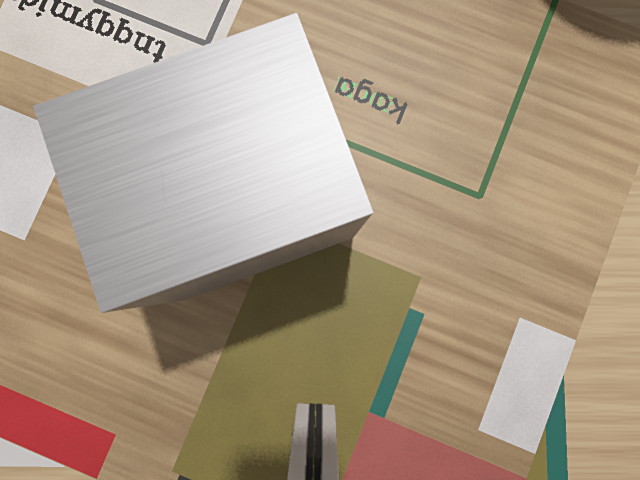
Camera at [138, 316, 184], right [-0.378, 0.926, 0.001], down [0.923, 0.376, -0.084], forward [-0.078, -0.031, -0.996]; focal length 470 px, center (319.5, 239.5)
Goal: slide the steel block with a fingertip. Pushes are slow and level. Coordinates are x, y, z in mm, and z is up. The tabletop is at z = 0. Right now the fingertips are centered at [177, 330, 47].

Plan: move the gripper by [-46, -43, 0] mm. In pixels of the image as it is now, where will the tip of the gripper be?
[238, 221]

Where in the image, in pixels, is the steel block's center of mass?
[228, 186]

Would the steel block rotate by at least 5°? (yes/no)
no
